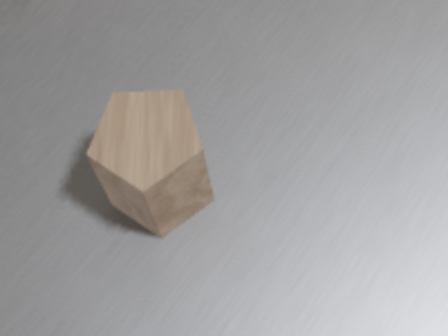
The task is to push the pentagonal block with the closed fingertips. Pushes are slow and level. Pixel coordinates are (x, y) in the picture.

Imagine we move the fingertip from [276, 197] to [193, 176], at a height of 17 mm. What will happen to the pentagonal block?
It slides along with almost no turn.

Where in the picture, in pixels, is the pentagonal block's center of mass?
[155, 162]

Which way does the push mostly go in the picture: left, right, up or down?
left
